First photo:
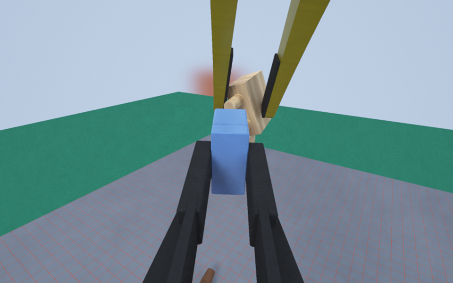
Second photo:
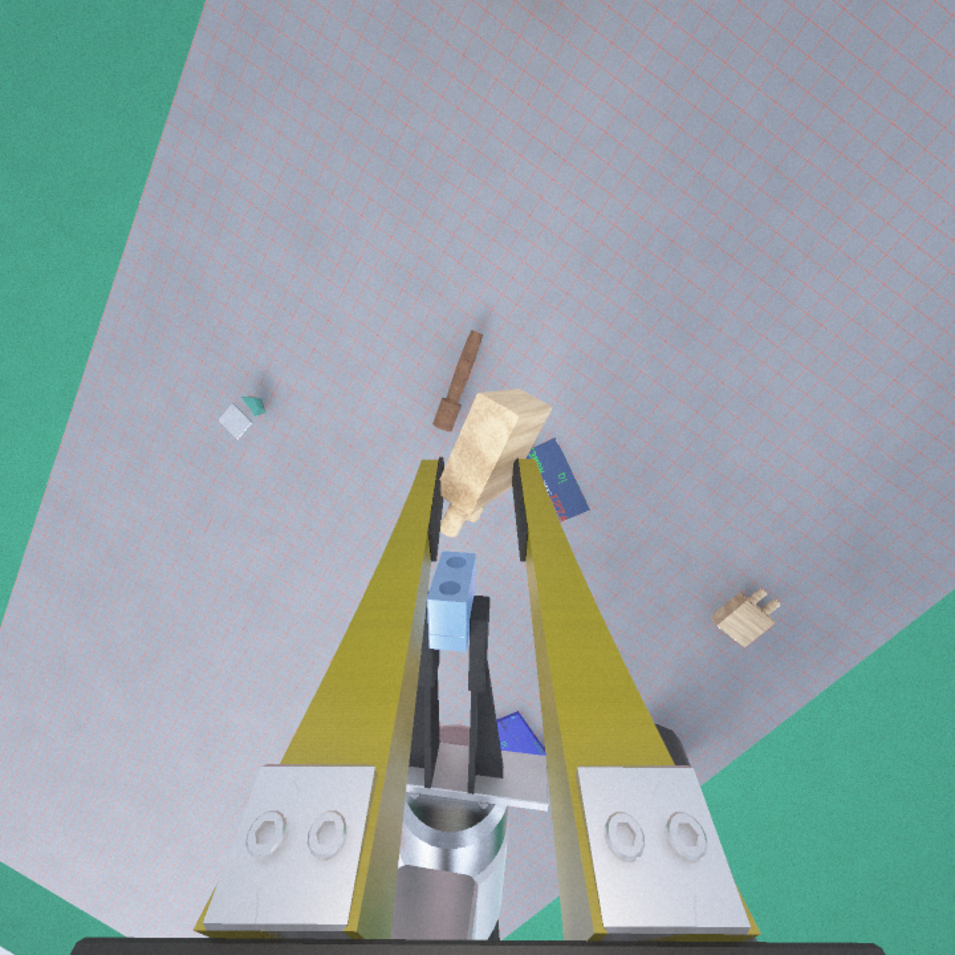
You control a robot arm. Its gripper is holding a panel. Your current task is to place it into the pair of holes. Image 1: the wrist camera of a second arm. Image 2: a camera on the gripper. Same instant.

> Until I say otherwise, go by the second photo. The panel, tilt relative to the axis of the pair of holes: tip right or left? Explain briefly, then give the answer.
Tip at (459, 524)
50 mm back along its center line: (517, 404)
If it were straight, that would be at (458, 390)
The difference has a component of 58.1 px right
At about 3.06 px/mm, that's 58.1 / 3.06 = 19.0 mm
Its tail end leans asin(19.0 / 50) = 22° that way, so its tip points left
Final answer: left

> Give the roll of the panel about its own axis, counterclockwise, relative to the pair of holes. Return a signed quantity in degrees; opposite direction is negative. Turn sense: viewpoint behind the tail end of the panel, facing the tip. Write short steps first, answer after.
Across its tip, its midline runs from (451, 518) to (466, 529)
Matched to the pair of holes, that would run from (450, 520) to (467, 527)
So it's rolled about 22° clockwise
Final answer: -22

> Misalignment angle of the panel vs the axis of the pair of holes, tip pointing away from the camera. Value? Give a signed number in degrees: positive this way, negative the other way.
4

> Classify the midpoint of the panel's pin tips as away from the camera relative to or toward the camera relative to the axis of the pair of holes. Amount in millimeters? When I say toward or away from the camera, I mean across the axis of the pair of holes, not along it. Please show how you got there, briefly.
The second photo: tip at (459, 524), pair of holes at (453, 574)
The first photo: tip at (233, 120), pair of holes at (229, 138)
Let g be the gap along the axis, d the offset away from the second photo's camera, and s the offset to the right in the second photo
s ≈ 2.3 mm
In the second photo it looks 18.3 mm out along the axis: 0.8 g + 0.6 d - 0.01 s = 18.3
In the first photo it looks 10.3 mm out along the axis: 0.49 g - 0.86 d - 0.15 s = 10.3
Solving: g = 22.6 mm, d = 0.5 mm
Final answer: 0.5 mm away

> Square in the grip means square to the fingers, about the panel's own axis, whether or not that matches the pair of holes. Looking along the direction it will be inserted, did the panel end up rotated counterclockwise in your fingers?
No

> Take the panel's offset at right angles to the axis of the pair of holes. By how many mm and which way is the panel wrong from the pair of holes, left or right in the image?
2.3 mm right

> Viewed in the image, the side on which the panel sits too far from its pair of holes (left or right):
Right
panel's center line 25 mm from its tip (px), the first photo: (247, 106)
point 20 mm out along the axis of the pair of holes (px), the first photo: (229, 121)
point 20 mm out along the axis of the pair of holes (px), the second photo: (452, 530)
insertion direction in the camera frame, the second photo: [-0.01, 0.92, 0.40]
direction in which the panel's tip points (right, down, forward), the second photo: [-0.40, 0.83, 0.40]
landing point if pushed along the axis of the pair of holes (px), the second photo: (459, 573)
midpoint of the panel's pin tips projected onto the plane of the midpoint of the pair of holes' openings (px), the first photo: (233, 139)
